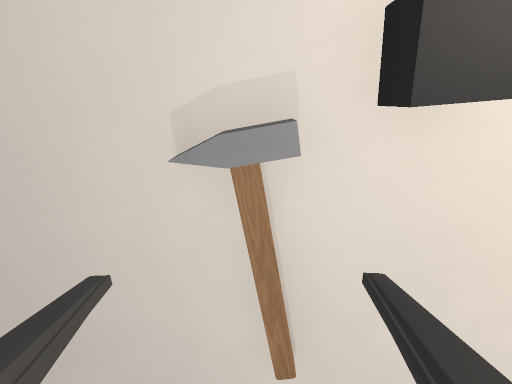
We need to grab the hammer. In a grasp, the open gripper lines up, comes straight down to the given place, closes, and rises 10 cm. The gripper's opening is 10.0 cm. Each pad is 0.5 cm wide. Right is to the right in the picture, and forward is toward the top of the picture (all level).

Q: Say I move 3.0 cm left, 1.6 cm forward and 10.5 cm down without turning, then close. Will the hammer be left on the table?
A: No
